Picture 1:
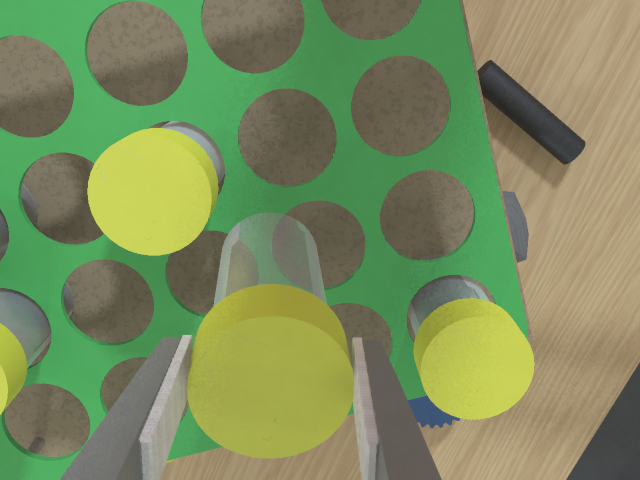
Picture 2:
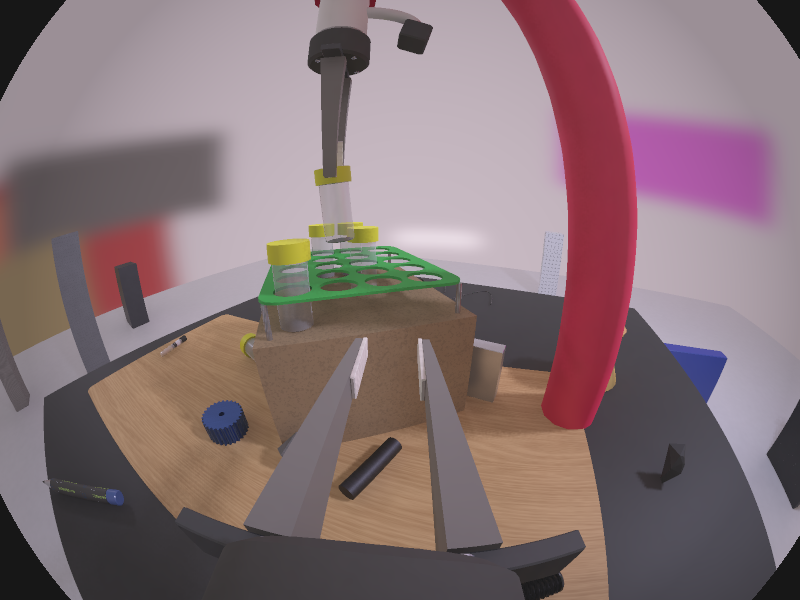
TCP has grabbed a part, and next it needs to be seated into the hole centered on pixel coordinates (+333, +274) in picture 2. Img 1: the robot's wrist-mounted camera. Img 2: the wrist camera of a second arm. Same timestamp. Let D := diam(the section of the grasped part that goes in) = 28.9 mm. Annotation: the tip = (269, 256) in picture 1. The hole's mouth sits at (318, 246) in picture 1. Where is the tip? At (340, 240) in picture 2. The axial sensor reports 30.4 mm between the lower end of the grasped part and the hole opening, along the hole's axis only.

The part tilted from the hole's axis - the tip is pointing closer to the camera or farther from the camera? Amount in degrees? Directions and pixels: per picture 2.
farther, 3°
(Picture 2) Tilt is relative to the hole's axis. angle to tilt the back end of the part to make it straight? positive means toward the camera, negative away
-3°
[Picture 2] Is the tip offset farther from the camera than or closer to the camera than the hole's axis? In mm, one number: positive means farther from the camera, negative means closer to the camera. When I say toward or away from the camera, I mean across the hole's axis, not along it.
14
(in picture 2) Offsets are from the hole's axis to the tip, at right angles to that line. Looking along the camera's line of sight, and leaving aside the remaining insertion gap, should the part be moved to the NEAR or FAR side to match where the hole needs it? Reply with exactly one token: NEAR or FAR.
NEAR
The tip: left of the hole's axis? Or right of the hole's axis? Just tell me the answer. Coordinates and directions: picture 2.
right
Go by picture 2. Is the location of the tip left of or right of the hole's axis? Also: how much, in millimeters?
right, 9 mm
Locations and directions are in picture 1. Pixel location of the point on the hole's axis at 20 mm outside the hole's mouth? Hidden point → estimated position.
(319, 265)
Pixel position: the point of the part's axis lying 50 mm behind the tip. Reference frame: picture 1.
(270, 339)
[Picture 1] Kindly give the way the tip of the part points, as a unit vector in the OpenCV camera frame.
[-0.07, -0.37, 0.93]
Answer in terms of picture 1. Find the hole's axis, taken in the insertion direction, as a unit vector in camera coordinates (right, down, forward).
[-0.01, -0.28, 0.96]
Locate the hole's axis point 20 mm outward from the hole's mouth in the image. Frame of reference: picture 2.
(332, 253)
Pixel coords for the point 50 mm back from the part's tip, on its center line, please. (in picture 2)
(334, 189)
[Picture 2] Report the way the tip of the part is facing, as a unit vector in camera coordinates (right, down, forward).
[0.07, 0.92, 0.39]
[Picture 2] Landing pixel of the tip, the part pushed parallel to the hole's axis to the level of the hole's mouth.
(341, 270)
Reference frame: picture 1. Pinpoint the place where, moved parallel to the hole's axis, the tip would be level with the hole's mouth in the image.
(274, 228)
